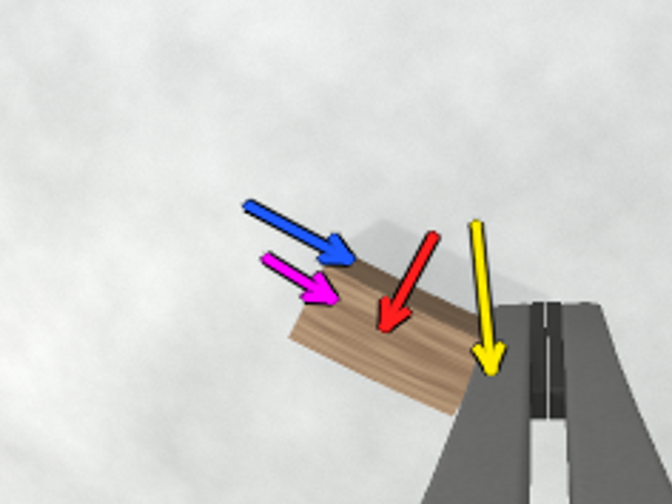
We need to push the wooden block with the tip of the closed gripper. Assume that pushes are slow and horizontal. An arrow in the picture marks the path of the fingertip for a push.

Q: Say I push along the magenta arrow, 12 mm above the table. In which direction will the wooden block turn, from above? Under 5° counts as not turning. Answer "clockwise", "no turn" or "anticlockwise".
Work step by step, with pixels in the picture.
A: The push goes from (266, 258) to (331, 298).
In the picture, it goes mostly right.
The center of mass is at (393, 332).
The push's line passes through the center of mass.
Pushing right, through the center of mass, slides it with almost no turn.
Answer: no turn
